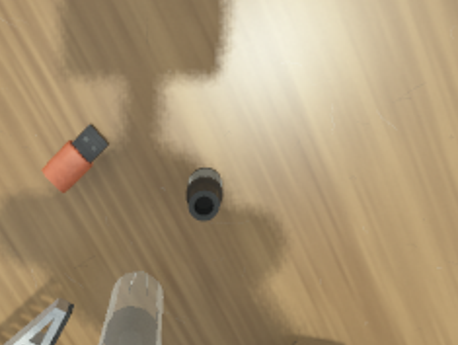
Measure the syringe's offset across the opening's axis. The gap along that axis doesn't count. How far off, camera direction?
10.6 mm too far from the camera.
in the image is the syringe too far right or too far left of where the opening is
too far left
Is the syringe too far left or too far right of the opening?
left
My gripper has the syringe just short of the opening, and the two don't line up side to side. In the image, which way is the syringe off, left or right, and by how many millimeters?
Left, 17.1 mm
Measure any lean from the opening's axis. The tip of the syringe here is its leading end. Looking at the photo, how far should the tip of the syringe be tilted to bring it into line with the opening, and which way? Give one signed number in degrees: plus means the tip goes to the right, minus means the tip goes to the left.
3.0°
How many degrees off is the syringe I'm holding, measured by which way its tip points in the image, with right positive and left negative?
-3.0°
